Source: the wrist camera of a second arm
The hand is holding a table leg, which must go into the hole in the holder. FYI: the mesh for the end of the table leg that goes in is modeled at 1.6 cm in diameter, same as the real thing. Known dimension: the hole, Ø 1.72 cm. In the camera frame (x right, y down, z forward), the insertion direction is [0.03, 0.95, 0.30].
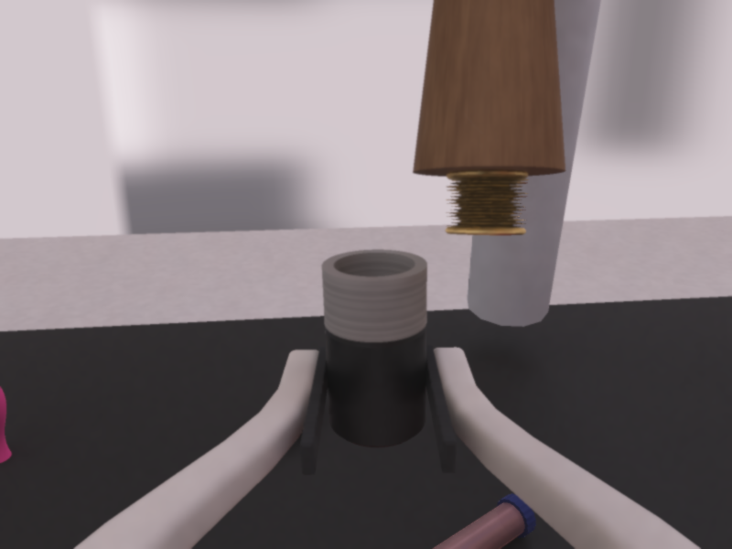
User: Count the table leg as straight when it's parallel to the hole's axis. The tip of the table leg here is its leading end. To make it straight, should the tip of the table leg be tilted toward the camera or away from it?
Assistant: The tip should be tilted 12° away from the camera.
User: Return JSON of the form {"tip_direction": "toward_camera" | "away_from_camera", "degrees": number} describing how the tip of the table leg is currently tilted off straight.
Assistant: {"tip_direction": "toward_camera", "degrees": 12}
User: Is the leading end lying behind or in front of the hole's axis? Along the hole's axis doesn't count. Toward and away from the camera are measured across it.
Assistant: In front
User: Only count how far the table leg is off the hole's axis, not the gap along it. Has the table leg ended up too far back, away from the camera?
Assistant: No
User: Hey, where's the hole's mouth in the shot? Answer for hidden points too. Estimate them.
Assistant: x=374, y=263
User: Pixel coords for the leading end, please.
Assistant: x=485, y=234
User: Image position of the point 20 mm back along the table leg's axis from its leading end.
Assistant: x=488, y=129
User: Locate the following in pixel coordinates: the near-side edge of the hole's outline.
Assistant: x=370, y=276
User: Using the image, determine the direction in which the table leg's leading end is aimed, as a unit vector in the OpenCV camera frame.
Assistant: [-0.01, 1.00, 0.10]
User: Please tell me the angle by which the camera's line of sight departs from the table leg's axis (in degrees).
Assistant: 88
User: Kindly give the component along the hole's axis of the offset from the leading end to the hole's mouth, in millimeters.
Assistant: 7.4
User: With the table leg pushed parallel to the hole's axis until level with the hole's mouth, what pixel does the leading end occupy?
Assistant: x=483, y=269
